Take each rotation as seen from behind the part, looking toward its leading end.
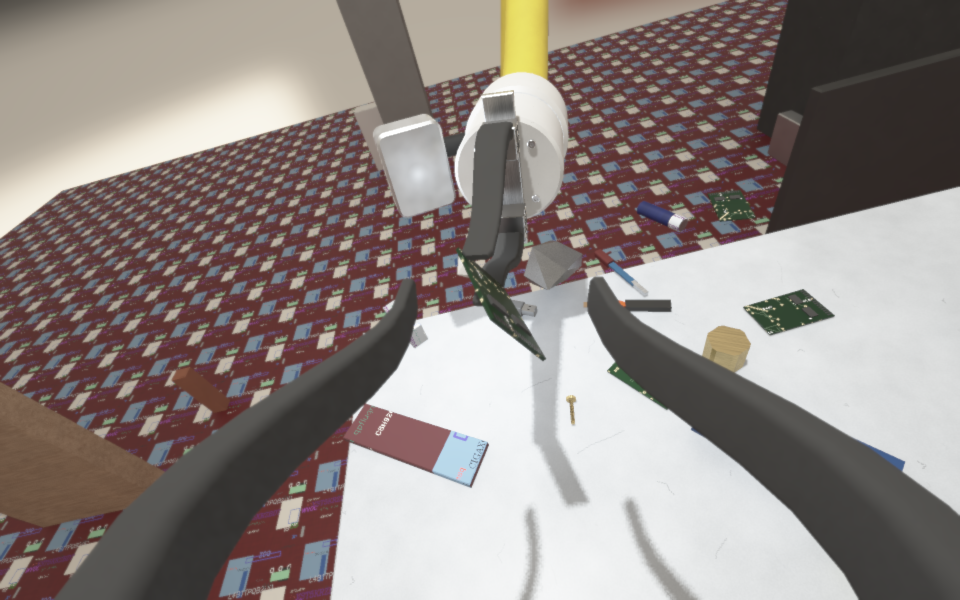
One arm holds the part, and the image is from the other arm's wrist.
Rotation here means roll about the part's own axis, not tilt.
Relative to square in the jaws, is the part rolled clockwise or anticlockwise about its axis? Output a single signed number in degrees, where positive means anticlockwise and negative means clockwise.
-32
